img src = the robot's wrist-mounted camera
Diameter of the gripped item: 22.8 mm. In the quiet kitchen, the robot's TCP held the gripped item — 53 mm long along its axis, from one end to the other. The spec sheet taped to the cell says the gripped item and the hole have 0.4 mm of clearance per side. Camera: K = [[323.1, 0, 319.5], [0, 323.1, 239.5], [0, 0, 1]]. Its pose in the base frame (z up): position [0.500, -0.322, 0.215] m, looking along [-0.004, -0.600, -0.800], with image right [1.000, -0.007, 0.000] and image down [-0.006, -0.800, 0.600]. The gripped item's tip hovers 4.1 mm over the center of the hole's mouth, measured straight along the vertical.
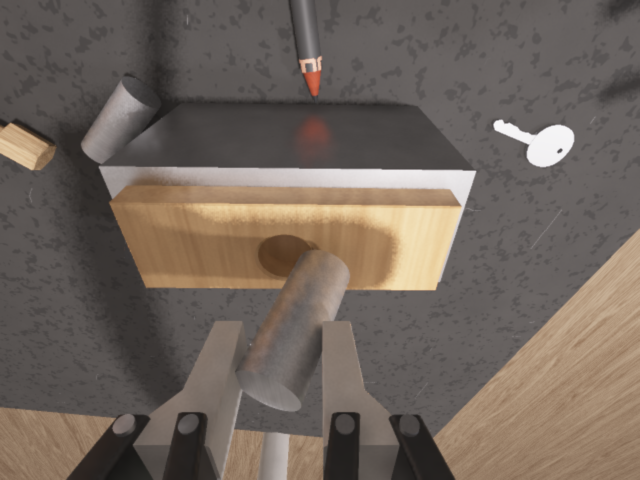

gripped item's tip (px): [323, 270]
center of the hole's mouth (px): [285, 258]
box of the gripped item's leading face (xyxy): [298, 249, 349, 289]
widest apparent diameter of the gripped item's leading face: 55 px
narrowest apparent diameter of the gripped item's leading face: 35 px
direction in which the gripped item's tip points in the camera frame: [0.34, -0.64, 0.69]
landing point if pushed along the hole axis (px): [323, 263]
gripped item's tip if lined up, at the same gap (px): [284, 265]
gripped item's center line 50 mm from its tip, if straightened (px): [325, 385]
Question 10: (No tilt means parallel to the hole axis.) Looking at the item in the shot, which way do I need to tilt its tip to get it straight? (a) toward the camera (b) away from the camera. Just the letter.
b
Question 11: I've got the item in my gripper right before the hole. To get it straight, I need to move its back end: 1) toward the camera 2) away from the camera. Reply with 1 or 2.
1
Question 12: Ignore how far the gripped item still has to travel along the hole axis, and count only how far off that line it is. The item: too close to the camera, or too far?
Too far
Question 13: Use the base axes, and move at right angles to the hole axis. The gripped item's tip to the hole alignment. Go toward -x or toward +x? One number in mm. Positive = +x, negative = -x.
-16.0
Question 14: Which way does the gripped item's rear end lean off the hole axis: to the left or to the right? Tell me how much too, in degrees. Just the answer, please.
left, 19 deg
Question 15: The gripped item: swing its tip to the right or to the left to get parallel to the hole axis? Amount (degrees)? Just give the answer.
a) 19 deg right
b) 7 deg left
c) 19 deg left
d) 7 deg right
c
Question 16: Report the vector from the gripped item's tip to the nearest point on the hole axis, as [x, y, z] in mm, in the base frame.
[-16.0, 2.8, 0.0]
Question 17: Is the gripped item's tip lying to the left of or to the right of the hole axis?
right
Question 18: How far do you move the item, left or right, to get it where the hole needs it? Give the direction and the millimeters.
16.1 mm left
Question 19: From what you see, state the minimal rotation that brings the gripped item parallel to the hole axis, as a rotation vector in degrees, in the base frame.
[-5, 20, 0]
